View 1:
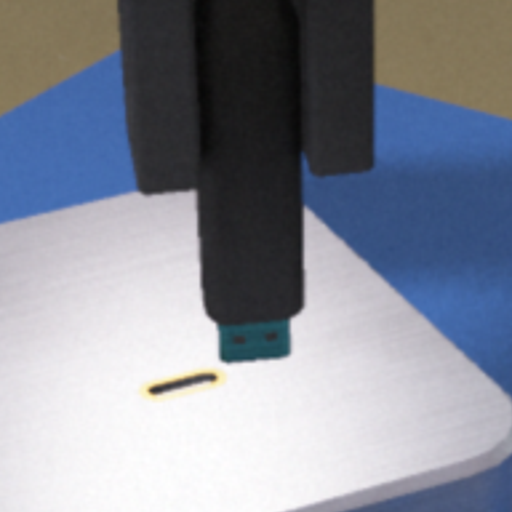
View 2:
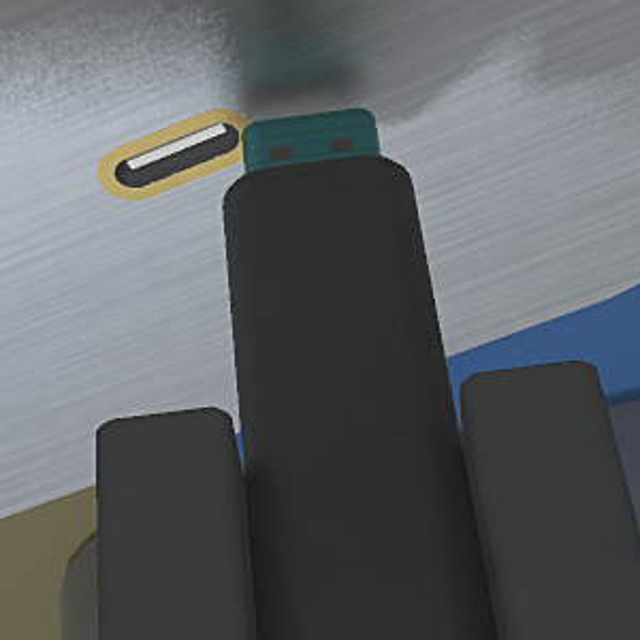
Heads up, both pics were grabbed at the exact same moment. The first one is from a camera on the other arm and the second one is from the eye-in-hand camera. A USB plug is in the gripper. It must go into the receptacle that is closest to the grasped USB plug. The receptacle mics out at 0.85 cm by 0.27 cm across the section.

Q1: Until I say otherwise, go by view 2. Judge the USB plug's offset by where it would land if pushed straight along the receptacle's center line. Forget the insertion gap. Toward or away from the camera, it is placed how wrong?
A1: Too much toward the camera
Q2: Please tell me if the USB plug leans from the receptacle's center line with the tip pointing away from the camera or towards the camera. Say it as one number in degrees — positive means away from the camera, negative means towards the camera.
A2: -2
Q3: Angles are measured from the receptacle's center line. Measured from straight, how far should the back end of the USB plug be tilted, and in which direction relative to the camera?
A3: 2°, toward the camera
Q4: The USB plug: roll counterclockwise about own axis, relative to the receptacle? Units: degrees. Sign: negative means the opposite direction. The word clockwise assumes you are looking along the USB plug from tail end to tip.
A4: -18
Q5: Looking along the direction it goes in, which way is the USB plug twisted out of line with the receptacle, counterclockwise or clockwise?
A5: It's twisted 18° clockwise out of line.
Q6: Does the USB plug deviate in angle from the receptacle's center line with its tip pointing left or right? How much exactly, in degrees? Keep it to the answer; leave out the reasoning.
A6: Right, 1°
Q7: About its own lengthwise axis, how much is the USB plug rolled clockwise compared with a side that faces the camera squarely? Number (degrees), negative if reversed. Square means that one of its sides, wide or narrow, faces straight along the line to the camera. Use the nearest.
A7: 0
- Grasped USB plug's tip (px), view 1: [254, 357]
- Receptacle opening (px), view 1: [182, 384]
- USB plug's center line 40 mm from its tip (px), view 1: [243, 29]
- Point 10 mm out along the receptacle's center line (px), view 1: [180, 307]
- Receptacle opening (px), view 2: [176, 155]
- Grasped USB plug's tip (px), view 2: [308, 126]
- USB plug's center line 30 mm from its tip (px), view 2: [363, 542]
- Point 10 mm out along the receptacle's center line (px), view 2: [187, 270]
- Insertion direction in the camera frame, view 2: [-0.08, -0.66, 0.75]
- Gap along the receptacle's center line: 1.5 mm
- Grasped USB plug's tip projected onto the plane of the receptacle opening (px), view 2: [305, 110]
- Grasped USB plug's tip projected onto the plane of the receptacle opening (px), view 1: [255, 368]
